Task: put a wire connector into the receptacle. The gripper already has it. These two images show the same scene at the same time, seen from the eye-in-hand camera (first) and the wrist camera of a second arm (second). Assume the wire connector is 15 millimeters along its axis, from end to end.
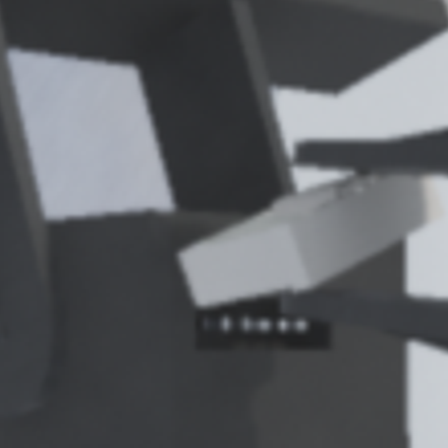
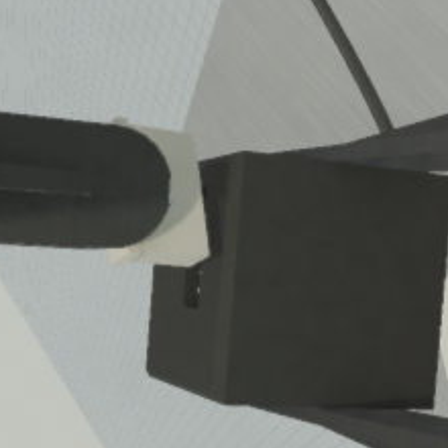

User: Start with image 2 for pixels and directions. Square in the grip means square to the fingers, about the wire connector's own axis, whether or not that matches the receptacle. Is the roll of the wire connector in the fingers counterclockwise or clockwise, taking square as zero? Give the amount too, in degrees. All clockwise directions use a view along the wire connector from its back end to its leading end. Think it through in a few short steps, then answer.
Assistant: Across its leading end, its midline runs from (186, 142) to (200, 261)
Square in the fingers, that would run from (198, 135) to (188, 264)
So it's rolled about 20° counterclockwise
So: 20 degrees counterclockwise

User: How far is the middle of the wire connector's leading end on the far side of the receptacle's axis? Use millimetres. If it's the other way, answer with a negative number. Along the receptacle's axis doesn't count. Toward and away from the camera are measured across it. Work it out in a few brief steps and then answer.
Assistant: Image 2: leading end at (193, 200), receptacle at (195, 246)
Image 1: leading end at (252, 248), receptacle at (266, 323)
Let g be the gap along the axis, d the offset away from image 2's camera, and s the offset downward in image 2
s ≈ -7.7 mm
In image 2 it looks 1.0 mm out along the axis: 0.9 g + 0.45 d + 0.01 s = 1.0
In image 1 it looks -7.6 mm across the axis (down is positive): 1.0 d + 0.09 s = -7.6
Solving: g = 4.7 mm, d = -6.9 mm
So: -6.9

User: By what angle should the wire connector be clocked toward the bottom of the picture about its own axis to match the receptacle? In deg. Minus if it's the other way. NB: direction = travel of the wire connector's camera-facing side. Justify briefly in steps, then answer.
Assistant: Across its leading end, its midline runs from (186, 142) to (200, 261)
Matched to the receptacle, that would run from (198, 135) to (188, 264)
So it's rolled about 20° toward the top of the picture
So: 20

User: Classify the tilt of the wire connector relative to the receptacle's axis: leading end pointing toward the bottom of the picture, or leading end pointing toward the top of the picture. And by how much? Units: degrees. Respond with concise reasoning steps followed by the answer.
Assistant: Leading end at (193, 200)
10 mm back along its center line: (140, 193)
If it were straight, that would be at (136, 194)
The difference has a component of 1.0 px toward the top of the picture
At about 6.36 px/mm, that's 1.0 / 6.36 = 0.2 mm
Its back end leans asin(0.2 / 10) = 1° that way, so its leading end points toward the bottom of the picture
So: 1 degree down

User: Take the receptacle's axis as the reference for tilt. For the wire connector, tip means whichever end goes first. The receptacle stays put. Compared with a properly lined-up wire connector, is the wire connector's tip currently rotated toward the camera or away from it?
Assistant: The tip is rotated 7° away from the camera.

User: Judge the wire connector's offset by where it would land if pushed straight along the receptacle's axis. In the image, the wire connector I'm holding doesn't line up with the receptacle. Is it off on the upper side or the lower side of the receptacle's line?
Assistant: upper

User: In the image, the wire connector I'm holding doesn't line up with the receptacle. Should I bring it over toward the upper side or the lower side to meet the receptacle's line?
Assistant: lower
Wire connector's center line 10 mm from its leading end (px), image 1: (330, 229)
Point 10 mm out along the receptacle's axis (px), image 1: (342, 322)
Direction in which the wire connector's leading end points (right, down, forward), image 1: [-0.58, 0.18, 0.79]
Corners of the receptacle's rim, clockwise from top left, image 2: (192, 186), (207, 184), (197, 308), (183, 306)
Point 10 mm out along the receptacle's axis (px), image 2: (141, 242)
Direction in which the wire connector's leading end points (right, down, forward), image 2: [0.92, 0.06, 0.40]
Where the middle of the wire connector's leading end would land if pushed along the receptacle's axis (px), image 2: (219, 203)
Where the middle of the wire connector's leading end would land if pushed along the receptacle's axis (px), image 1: (218, 250)

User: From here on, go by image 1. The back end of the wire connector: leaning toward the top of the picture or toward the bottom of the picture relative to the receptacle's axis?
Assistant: Up

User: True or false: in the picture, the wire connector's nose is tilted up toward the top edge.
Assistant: False

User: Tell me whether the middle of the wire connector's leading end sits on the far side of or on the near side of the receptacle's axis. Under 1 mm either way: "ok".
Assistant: Near side

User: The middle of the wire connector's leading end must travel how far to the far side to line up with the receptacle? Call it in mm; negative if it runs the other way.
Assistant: 6.8
